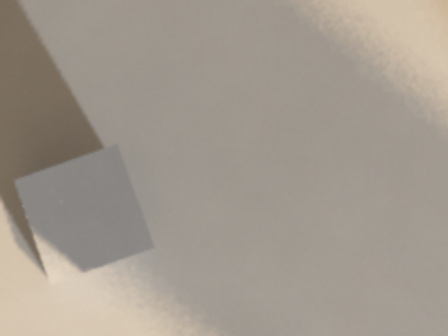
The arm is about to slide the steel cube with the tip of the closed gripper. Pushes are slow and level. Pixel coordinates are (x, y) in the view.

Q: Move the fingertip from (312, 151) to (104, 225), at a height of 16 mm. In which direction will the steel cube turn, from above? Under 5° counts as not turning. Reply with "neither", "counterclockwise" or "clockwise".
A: clockwise
